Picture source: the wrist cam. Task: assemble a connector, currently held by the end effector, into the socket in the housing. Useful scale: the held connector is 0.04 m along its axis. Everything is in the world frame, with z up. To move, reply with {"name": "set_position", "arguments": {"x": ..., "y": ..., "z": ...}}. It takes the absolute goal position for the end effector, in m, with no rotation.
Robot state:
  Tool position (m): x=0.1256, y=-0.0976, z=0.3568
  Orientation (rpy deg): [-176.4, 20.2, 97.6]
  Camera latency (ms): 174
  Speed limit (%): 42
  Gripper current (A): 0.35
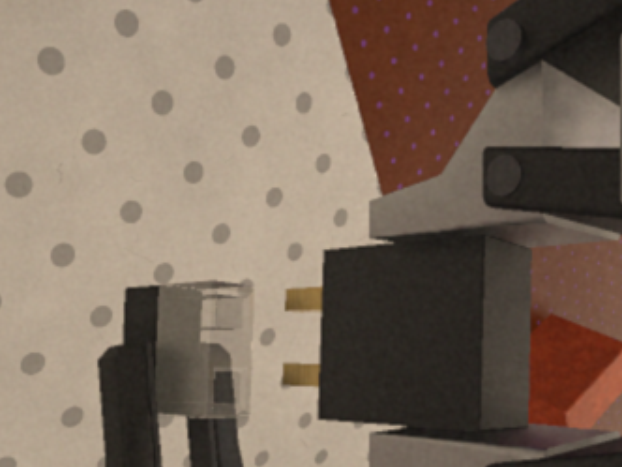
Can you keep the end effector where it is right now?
{"name": "set_position", "arguments": {"x": 0.1256, "y": -0.0976, "z": 0.3568}}
